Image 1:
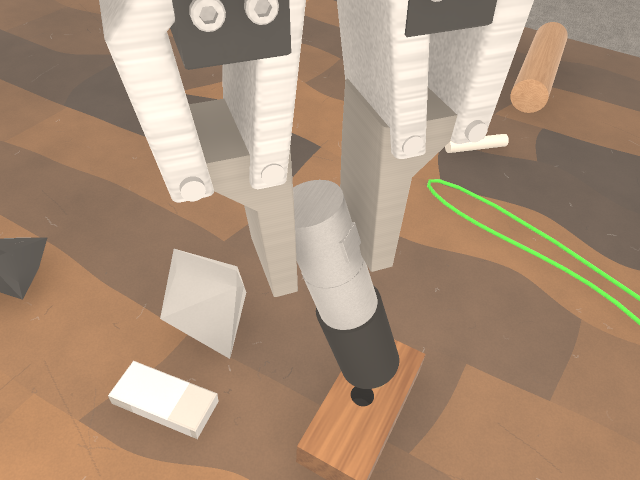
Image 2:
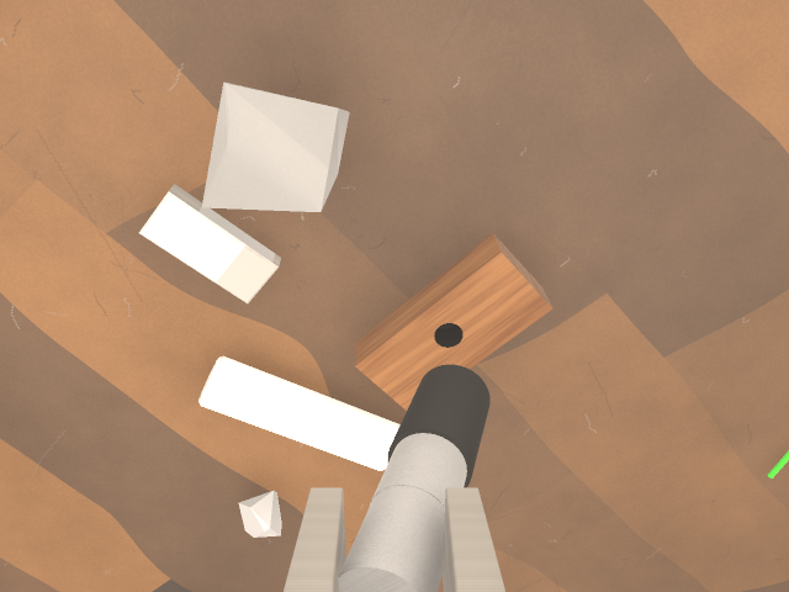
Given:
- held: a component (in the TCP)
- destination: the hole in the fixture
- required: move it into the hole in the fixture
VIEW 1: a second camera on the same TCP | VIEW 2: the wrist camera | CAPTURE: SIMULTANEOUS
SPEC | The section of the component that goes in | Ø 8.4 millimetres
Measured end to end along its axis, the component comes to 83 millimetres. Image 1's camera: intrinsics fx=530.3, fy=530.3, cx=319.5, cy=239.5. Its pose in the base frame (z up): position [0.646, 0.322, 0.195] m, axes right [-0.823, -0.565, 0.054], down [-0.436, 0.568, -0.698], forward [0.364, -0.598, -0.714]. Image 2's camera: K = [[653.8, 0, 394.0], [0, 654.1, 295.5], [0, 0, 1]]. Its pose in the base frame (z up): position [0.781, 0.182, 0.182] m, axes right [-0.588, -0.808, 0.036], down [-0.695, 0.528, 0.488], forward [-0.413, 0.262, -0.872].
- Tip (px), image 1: (376, 378)
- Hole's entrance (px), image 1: (362, 395)
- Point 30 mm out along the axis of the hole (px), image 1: (372, 351)
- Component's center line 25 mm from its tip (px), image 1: (360, 338)
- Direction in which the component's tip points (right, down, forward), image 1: [0.27, 0.69, 0.68]
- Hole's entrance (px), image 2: (448, 335)
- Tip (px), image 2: (460, 378)
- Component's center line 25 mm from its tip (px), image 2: (443, 425)
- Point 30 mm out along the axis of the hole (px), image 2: (460, 396)
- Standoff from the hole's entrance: 17.3 mm
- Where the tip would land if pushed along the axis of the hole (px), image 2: (453, 344)
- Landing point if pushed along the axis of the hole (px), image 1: (370, 402)
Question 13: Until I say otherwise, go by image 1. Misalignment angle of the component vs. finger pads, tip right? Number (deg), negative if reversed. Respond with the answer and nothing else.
+15
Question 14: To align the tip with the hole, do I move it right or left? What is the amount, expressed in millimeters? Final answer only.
3.4 mm left
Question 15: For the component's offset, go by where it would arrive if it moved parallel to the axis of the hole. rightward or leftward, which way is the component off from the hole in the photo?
rightward
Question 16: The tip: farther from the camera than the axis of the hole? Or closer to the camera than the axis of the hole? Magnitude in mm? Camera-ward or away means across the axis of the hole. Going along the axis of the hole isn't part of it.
1.9 mm closer
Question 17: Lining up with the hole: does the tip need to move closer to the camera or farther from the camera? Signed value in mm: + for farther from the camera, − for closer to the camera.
+1.9
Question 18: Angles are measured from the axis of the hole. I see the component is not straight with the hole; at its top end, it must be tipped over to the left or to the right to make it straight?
It must be tipped to the right.
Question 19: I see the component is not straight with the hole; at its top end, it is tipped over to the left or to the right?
It is tipped to the left.
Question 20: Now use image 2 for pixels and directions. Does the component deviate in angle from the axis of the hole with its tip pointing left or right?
Right
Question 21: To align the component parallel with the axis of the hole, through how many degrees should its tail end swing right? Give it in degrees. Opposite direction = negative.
+15
